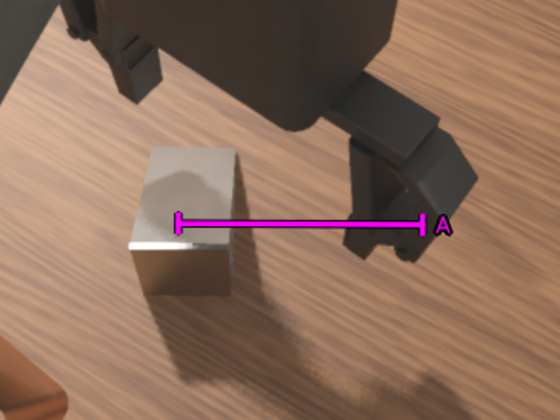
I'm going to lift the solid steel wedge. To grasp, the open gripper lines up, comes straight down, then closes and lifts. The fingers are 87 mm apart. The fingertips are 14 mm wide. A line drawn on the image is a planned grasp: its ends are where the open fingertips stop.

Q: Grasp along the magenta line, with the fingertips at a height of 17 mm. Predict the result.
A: A finger hits the solid steel wedge on the way in.
